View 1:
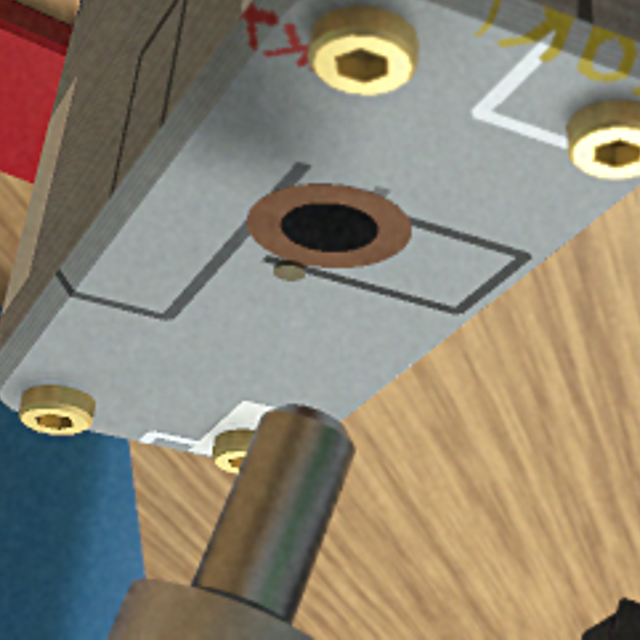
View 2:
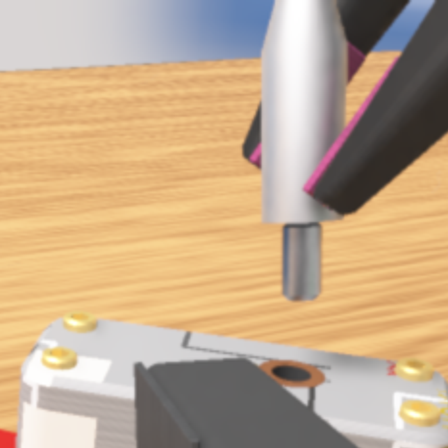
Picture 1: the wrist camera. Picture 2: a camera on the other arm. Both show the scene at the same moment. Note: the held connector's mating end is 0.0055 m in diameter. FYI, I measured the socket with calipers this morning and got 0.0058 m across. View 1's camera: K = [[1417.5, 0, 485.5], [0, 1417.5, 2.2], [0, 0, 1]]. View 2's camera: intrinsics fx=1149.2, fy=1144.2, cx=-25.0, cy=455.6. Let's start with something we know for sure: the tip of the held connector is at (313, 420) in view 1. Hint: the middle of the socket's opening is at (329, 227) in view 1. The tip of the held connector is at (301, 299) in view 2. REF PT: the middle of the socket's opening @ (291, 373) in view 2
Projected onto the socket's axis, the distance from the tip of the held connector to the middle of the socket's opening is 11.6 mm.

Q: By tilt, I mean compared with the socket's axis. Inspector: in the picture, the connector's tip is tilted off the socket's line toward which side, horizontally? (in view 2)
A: Right
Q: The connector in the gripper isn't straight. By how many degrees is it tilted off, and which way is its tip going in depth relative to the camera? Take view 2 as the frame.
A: 13.2°, tip toward the camera
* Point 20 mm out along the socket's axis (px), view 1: (296, 574)
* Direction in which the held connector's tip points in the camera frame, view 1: [0.29, -0.76, 0.59]
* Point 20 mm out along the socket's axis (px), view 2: (316, 242)
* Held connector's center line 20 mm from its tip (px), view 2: (302, 154)
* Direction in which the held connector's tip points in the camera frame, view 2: [0.06, 0.97, 0.24]
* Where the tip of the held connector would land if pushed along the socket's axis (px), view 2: (287, 374)
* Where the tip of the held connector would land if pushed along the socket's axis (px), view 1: (331, 233)
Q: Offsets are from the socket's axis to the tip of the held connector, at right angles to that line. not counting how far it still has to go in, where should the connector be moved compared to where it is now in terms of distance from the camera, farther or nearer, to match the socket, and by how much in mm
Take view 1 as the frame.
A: nearer, 1 mm
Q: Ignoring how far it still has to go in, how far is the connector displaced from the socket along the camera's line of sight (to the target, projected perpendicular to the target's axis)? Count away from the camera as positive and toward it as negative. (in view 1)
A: +1 mm
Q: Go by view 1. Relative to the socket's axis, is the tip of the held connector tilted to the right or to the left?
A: Right
